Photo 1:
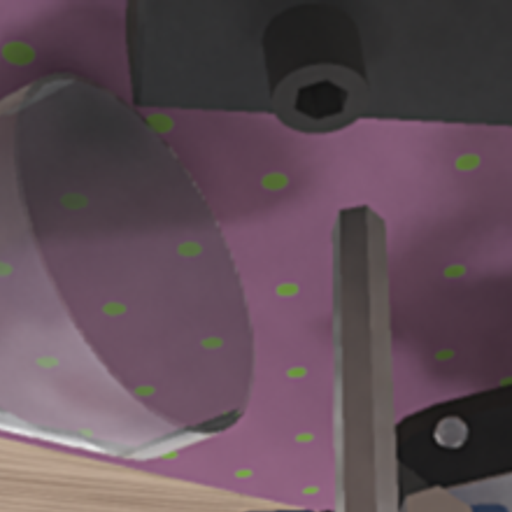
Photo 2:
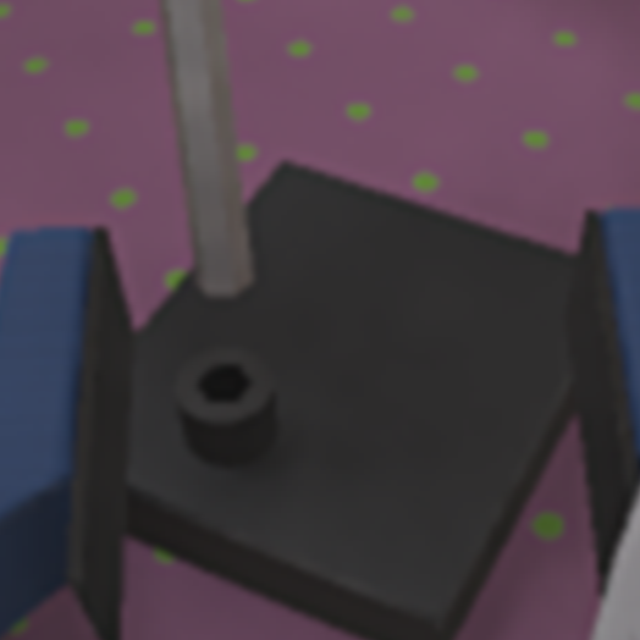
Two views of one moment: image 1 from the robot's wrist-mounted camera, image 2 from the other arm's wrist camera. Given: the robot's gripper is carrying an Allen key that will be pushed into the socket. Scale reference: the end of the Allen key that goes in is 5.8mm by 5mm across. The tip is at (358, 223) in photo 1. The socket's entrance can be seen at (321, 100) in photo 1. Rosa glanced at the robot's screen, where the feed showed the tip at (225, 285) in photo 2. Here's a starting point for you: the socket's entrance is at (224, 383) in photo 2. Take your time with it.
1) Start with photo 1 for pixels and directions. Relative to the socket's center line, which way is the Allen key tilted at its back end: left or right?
Left
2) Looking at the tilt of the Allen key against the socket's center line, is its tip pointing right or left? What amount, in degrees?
5.8° right
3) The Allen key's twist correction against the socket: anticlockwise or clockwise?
The twist correction is anticlockwise.
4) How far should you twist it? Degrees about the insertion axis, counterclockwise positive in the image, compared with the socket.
+5.7
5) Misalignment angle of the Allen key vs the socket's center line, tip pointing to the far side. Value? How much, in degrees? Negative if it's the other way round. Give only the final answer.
15.0
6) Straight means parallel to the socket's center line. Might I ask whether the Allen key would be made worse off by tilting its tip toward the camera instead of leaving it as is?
No
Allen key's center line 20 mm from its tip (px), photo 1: (362, 364)
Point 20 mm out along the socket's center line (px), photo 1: (348, 258)
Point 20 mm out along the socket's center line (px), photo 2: (206, 250)
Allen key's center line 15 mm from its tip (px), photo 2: (207, 148)
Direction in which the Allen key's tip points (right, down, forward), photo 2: [0.04, 0.85, 0.52]
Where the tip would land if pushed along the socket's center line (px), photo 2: (238, 388)
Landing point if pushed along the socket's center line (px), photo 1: (337, 100)
